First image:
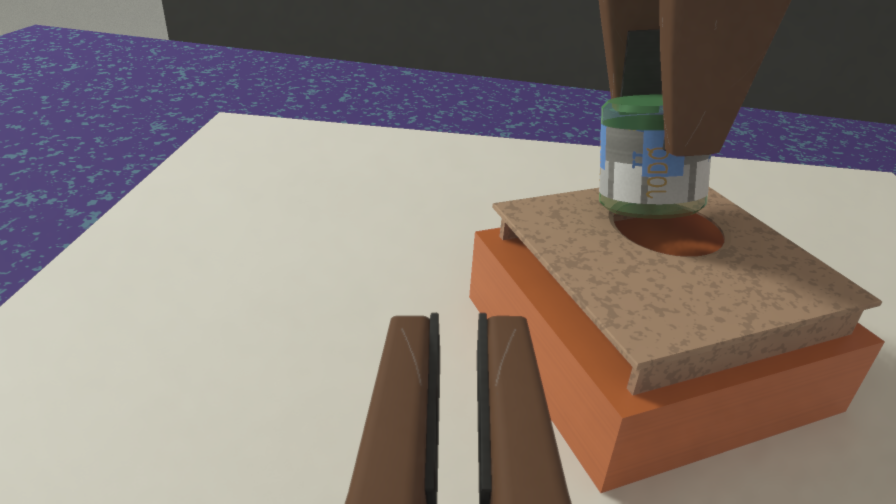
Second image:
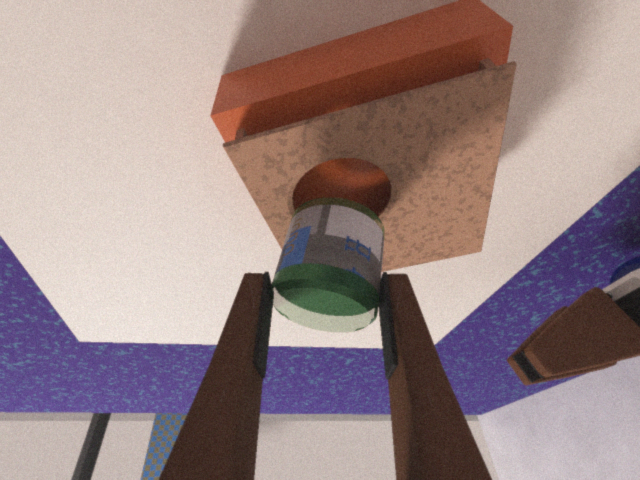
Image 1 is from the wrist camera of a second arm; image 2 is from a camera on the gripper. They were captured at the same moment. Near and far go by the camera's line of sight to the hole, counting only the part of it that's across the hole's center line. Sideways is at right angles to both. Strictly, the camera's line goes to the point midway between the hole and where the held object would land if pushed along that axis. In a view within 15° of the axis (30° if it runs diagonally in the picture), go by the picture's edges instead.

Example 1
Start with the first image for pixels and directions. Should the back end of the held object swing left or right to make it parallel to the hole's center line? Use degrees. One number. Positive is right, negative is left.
11
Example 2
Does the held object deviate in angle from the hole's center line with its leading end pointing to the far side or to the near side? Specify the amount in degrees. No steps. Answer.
11 degrees to the near side
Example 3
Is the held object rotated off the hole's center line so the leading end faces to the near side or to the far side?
near side
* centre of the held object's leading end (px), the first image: x=651, y=205
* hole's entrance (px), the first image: x=668, y=224
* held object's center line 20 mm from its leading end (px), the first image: x=654, y=151
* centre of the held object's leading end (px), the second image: x=338, y=226
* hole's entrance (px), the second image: x=342, y=201
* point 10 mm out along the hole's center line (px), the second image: x=345, y=218
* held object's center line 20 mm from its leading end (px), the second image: x=329, y=267
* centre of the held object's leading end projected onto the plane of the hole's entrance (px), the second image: x=336, y=214
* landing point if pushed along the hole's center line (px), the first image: x=647, y=221
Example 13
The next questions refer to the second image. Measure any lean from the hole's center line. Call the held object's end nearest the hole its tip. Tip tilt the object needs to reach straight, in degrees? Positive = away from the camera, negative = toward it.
+2°
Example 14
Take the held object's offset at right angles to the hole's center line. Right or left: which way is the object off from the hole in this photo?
It's off to the left.
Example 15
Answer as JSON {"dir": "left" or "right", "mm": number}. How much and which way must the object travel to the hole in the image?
{"dir": "right", "mm": 3.2}
